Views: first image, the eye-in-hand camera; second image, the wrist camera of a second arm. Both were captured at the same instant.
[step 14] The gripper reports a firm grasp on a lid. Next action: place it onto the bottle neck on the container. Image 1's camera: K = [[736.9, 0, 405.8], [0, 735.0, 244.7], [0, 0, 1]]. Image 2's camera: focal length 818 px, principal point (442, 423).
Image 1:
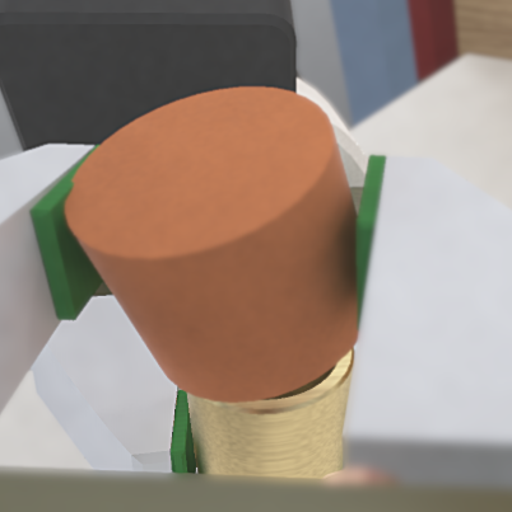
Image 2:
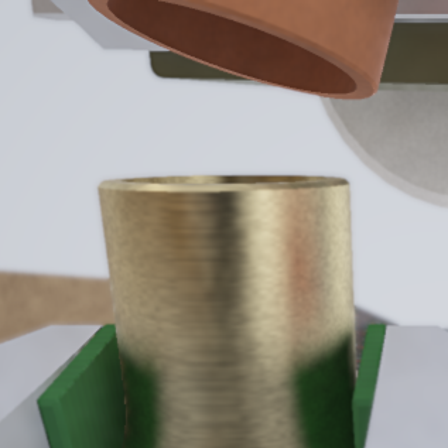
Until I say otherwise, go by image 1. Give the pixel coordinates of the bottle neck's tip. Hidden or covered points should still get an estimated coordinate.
(270, 351)
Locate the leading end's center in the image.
(265, 308)
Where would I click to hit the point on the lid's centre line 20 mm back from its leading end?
(204, 171)
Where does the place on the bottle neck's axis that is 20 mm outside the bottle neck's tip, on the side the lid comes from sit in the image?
(264, 215)
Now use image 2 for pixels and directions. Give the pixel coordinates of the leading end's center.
(237, 50)
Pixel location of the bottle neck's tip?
(227, 178)
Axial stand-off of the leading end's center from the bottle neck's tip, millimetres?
10.8 mm
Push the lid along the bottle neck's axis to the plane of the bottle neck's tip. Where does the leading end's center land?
(246, 176)
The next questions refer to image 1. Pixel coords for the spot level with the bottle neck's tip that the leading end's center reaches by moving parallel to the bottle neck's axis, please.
(269, 379)
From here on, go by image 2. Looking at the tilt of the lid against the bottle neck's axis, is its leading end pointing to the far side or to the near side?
near side
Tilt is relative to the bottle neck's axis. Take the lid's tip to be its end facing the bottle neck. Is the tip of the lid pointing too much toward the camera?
Yes
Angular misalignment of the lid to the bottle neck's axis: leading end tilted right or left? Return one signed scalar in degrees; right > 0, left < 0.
-17
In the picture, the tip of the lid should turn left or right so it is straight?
right
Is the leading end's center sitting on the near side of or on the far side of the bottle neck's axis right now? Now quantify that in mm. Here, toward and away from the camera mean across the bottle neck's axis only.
far side, 5.0 mm
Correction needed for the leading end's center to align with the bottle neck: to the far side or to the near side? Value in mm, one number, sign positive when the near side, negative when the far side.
5.0
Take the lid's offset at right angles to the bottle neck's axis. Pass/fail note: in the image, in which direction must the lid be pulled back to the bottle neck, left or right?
Left
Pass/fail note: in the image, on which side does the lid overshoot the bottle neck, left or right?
Right
